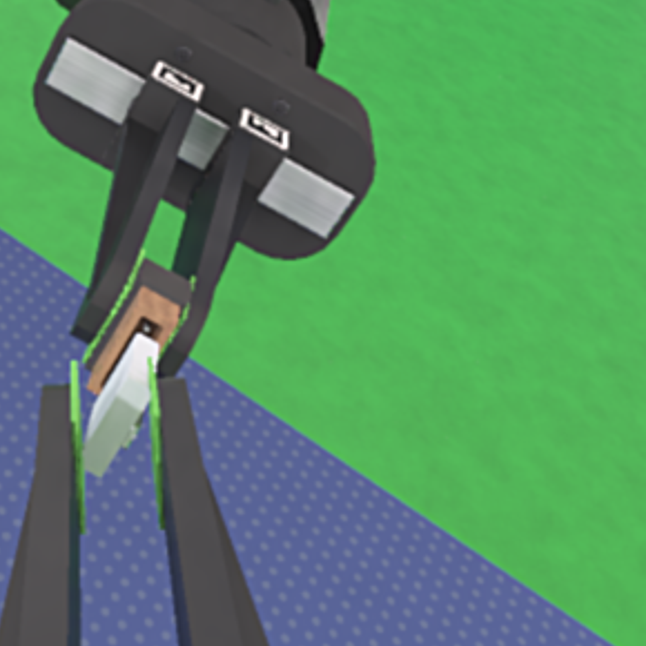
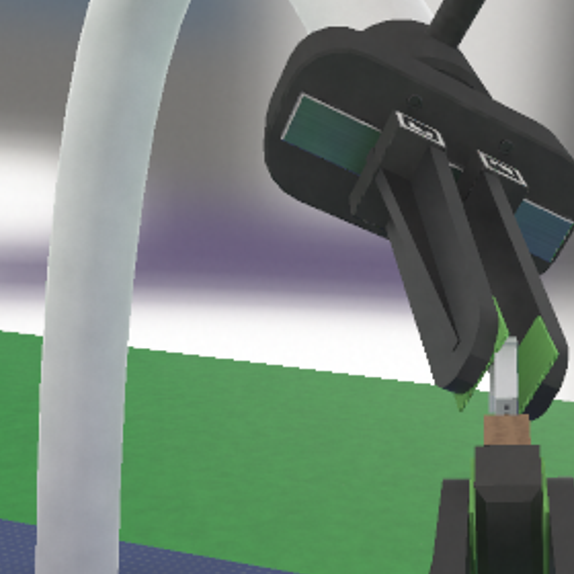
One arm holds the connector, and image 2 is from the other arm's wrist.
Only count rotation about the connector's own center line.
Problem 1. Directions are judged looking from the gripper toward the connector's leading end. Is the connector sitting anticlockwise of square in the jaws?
No

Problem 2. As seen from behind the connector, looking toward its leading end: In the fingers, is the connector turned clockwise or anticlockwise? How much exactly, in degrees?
Clockwise, 31.7°

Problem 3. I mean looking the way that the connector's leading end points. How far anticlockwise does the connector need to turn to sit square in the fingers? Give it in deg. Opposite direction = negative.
31.7

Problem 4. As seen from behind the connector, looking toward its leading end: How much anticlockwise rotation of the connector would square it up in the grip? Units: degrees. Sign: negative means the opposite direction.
31.7
